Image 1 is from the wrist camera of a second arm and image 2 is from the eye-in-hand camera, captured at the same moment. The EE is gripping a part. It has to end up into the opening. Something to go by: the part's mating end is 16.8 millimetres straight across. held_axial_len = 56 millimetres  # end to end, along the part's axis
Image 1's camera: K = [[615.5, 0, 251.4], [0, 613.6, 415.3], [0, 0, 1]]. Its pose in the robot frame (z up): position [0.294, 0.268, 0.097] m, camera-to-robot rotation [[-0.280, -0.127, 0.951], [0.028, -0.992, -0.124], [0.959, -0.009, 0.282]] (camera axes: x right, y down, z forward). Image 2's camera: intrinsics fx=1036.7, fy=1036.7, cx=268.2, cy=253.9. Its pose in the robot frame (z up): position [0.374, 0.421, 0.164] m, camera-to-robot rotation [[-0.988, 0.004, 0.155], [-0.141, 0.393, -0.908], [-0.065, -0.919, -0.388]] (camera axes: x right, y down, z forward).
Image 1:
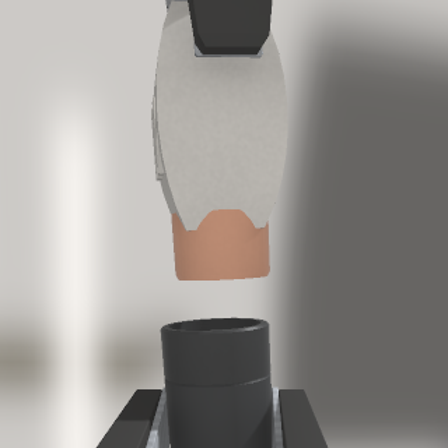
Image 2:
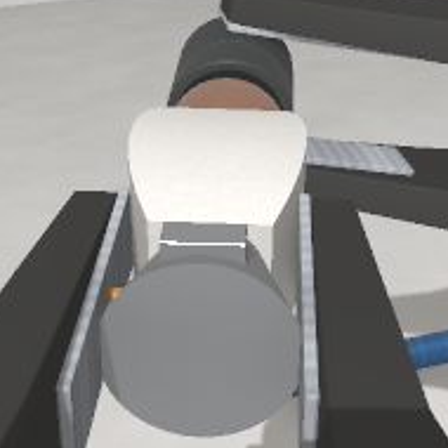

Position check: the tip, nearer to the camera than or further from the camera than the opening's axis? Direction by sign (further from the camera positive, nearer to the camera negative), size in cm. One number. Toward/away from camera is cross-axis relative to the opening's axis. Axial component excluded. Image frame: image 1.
+0.01

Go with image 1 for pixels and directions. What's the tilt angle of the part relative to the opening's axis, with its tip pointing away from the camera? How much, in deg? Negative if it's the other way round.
0.0

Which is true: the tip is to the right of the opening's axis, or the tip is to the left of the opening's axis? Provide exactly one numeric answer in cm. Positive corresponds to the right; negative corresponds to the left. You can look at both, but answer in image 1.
+0.20

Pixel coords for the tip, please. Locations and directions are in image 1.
(223, 277)

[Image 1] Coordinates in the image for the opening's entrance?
(214, 324)

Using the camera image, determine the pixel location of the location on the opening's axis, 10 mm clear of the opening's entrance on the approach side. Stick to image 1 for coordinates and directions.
(211, 267)

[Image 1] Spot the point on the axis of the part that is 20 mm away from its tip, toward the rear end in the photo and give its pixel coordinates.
(216, 157)

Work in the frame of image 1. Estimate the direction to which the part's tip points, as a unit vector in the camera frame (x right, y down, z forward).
[0.04, 0.96, 0.27]

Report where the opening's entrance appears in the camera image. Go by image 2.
(229, 123)

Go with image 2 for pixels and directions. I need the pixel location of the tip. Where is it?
(227, 131)

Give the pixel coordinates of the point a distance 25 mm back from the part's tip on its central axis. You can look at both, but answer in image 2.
(218, 209)

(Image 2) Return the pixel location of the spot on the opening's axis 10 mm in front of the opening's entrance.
(226, 149)

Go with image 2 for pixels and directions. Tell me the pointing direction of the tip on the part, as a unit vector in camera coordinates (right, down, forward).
[0.01, -0.49, 0.87]

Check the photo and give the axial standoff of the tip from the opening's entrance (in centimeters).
0.82

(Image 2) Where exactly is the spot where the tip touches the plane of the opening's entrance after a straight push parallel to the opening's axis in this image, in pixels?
(230, 111)

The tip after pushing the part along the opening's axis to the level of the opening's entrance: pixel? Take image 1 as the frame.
(225, 323)

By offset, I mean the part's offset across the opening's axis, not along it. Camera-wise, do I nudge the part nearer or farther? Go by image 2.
farther
